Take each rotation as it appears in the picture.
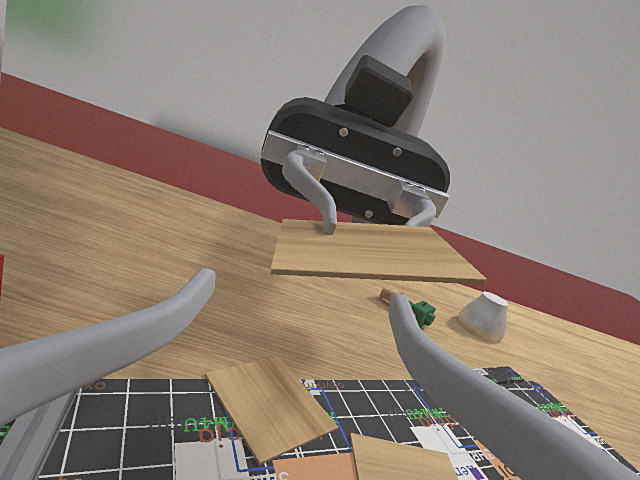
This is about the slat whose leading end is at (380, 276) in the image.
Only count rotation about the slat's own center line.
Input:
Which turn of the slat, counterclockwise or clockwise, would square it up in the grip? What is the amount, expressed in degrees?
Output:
Clockwise, 16°
